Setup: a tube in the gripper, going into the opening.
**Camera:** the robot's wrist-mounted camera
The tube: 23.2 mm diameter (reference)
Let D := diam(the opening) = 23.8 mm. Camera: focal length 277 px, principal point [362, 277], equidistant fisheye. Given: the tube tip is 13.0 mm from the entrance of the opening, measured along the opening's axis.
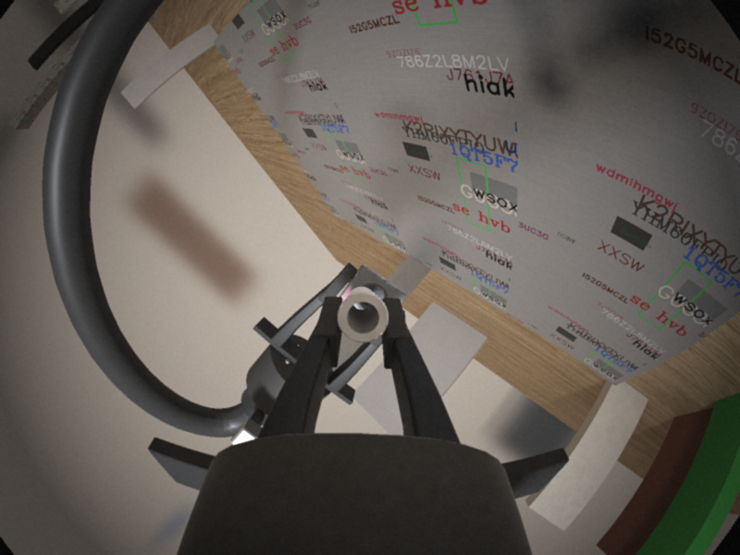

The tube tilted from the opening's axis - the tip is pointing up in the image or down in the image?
down
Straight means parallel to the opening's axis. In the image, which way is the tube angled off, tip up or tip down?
Tip down
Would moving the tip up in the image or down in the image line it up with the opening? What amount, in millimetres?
1.1 mm down
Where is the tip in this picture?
[361, 300]
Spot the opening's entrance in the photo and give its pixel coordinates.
[371, 298]
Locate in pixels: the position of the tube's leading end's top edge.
[361, 286]
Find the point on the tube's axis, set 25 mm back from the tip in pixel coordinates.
[361, 303]
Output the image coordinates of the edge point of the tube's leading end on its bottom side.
[361, 314]
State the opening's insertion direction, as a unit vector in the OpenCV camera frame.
[0.00, -0.14, 0.99]
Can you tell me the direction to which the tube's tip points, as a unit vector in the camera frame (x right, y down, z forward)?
[-0.01, 0.01, 1.00]
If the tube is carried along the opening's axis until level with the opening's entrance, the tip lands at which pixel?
[361, 297]
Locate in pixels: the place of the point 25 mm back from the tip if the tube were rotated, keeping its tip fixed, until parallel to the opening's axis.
[361, 308]
